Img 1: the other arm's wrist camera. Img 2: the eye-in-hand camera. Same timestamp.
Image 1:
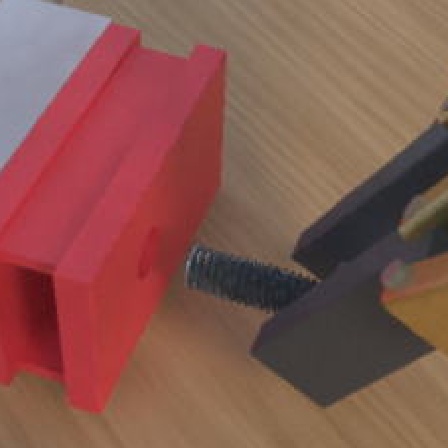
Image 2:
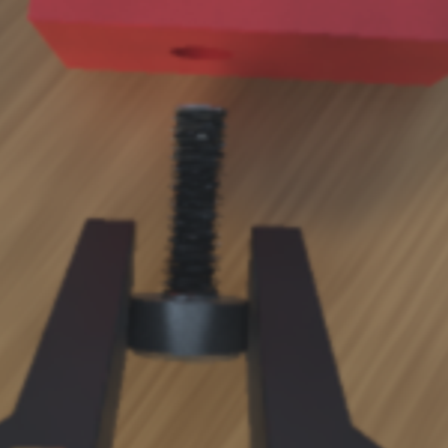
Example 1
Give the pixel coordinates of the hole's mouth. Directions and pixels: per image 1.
(148, 253)
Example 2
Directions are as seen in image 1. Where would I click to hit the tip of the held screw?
(191, 265)
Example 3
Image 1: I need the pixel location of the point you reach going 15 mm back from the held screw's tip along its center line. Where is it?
(260, 285)
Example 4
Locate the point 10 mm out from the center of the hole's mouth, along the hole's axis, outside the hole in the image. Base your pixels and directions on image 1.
(193, 266)
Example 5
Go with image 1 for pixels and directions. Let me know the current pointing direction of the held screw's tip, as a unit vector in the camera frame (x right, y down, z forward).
[-0.94, -0.28, 0.17]
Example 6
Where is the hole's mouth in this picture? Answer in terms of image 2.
(201, 53)
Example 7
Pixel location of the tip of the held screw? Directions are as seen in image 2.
(200, 108)
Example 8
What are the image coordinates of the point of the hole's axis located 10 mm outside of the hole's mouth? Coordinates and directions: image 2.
(198, 111)
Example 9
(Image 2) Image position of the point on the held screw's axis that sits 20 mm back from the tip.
(193, 233)
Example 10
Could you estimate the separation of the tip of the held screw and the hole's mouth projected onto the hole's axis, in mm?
9
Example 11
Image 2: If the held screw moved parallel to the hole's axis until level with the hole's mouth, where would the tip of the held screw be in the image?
(203, 54)
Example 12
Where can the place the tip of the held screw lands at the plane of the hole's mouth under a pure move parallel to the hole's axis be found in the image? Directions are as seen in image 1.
(149, 253)
